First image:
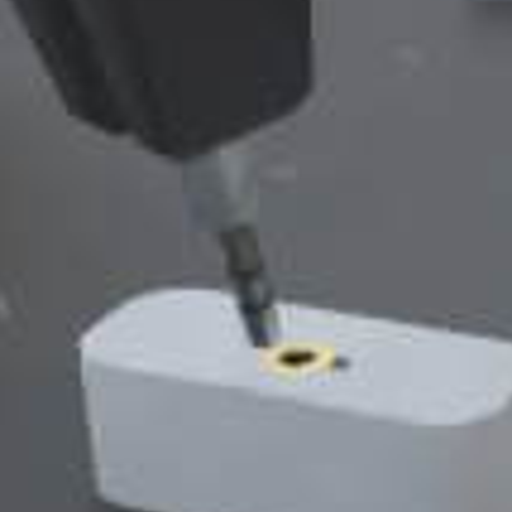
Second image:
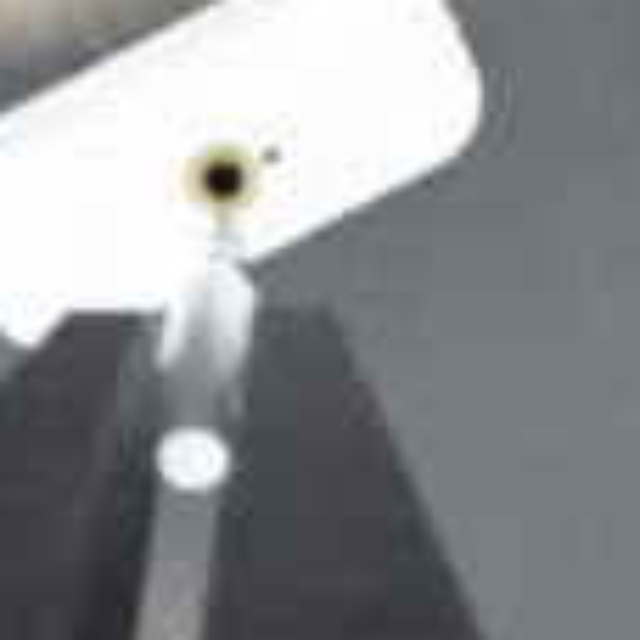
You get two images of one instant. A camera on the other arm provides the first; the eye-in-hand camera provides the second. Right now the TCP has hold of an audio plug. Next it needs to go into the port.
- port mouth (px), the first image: (298, 358)
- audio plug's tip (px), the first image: (266, 344)
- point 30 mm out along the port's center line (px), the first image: (269, 64)
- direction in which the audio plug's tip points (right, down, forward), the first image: [0.23, 0.87, 0.44]
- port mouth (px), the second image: (223, 179)
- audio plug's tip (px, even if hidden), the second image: (227, 227)
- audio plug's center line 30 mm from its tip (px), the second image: (198, 422)
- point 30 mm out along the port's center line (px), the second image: (217, 308)
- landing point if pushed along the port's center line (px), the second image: (228, 217)
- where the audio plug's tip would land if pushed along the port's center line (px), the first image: (269, 369)

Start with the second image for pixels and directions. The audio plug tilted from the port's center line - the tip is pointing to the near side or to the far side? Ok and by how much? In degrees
near side, 9 degrees

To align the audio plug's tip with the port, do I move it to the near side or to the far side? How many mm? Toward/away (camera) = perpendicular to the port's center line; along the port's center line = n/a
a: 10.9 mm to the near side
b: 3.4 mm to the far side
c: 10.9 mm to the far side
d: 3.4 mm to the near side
d

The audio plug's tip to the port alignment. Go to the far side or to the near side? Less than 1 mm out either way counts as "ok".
near side

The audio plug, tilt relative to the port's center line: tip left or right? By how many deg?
right, 3 degrees

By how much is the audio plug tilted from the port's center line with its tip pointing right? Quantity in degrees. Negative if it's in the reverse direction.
3
